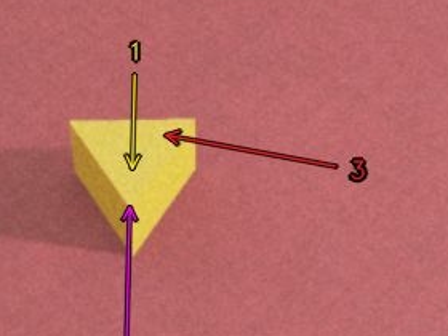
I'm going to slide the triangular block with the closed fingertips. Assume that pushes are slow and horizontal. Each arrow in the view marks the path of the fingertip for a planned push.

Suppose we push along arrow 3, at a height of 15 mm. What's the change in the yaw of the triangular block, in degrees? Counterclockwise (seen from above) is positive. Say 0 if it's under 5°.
26

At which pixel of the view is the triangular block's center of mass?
(132, 173)

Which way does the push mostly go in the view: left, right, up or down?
left

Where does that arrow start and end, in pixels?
From (336, 166) to (166, 135)
